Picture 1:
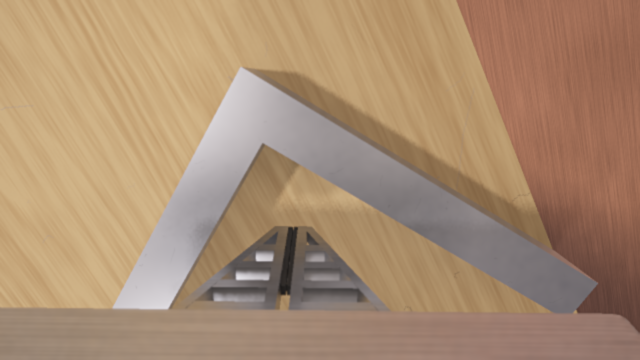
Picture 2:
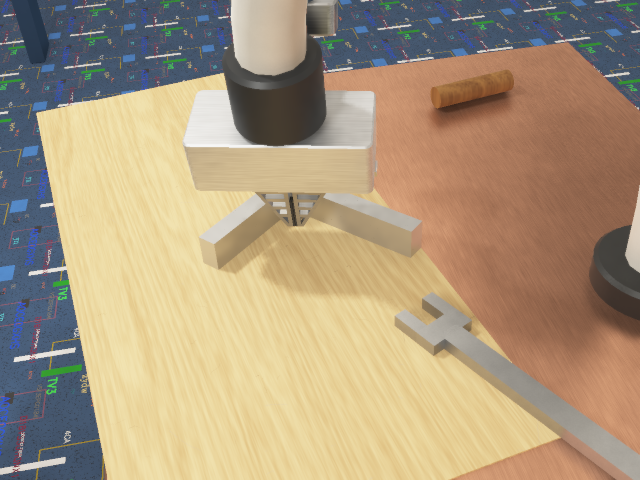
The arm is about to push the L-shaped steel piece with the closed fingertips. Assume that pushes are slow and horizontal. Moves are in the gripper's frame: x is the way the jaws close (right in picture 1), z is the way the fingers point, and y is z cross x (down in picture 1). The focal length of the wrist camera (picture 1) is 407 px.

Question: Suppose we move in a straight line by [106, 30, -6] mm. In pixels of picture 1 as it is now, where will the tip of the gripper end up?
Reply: [578, 311]

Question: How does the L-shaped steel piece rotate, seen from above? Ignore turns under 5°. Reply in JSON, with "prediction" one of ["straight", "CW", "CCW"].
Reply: {"prediction": "straight"}

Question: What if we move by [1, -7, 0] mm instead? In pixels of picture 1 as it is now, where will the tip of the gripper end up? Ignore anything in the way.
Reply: [295, 213]

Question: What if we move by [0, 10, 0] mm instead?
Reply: [294, 254]
